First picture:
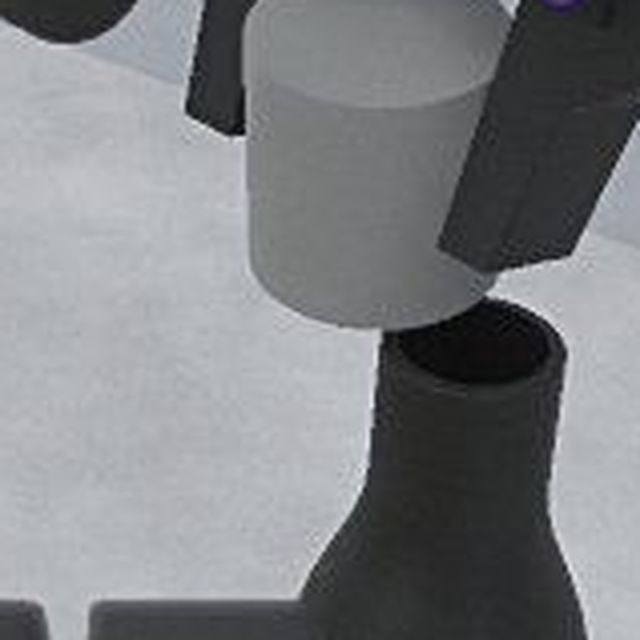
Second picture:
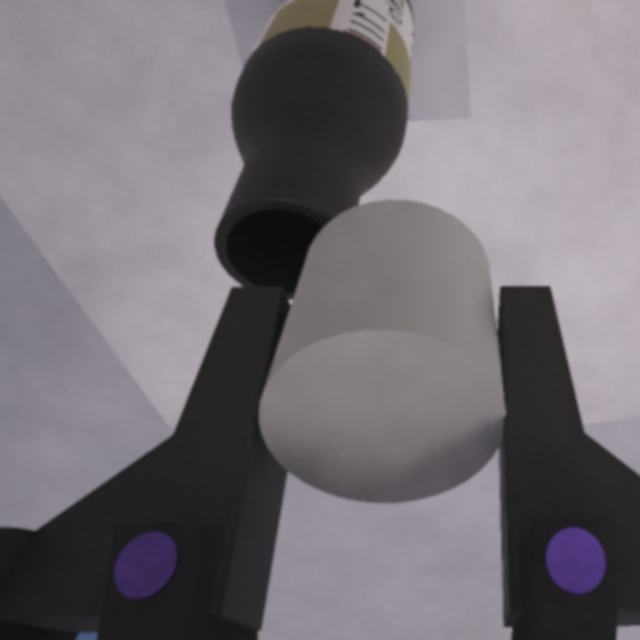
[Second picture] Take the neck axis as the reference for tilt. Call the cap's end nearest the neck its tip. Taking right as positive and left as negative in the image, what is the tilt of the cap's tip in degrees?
2°
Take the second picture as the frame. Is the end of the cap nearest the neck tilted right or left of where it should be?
right
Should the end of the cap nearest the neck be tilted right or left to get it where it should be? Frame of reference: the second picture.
left
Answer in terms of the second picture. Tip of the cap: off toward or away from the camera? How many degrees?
Away, 6°
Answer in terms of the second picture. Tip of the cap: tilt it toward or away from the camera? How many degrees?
Toward, 6°
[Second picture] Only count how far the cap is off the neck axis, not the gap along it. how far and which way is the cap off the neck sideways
14.0 mm right
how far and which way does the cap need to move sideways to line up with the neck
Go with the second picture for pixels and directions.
14.0 mm left
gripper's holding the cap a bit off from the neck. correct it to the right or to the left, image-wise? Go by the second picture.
to the left
